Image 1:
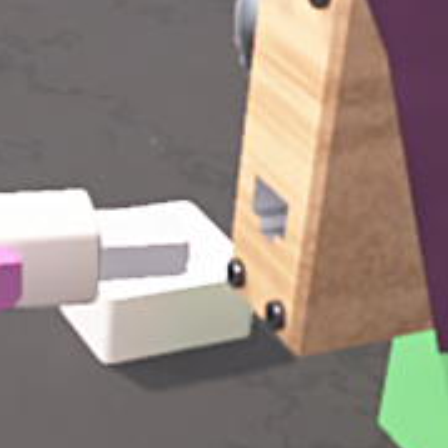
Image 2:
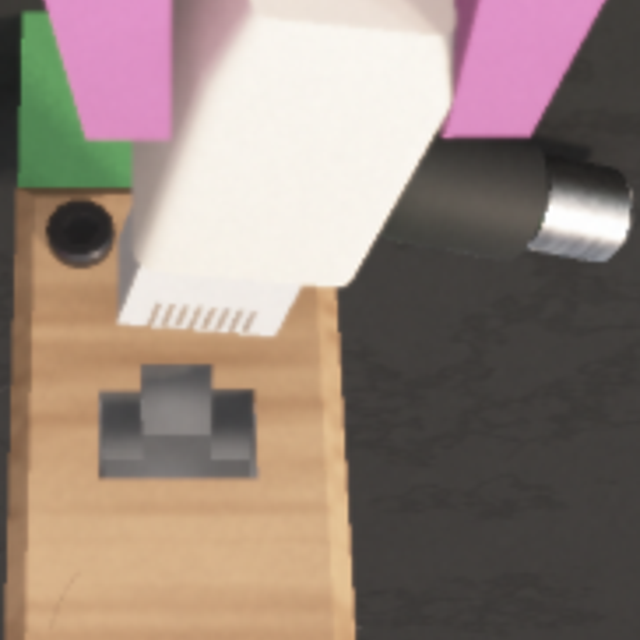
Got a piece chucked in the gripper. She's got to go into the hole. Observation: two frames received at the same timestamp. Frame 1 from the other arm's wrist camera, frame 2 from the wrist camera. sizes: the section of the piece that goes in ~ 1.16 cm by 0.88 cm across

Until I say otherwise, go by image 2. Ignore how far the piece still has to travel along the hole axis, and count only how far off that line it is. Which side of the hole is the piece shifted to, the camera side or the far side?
The far side, 5.0 mm.

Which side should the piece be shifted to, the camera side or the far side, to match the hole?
The camera side, 5.0 mm.

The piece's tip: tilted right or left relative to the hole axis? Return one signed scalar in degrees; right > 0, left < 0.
-11

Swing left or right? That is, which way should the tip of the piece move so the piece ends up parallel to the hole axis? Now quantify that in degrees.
Right, 11°

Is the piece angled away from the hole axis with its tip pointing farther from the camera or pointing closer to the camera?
Closer
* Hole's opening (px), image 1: (269, 207)
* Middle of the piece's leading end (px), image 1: (182, 241)
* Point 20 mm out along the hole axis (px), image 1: (161, 221)
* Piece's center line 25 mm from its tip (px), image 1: (30, 251)
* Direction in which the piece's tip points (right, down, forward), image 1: [0.94, -0.07, 0.34]
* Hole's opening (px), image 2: (177, 433)
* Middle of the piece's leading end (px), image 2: (194, 290)
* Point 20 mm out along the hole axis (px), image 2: (177, 326)
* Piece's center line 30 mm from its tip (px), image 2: (292, 73)
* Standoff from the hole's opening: 15.3 mm
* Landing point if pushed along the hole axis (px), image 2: (193, 373)
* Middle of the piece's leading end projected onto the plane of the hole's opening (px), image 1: (262, 229)
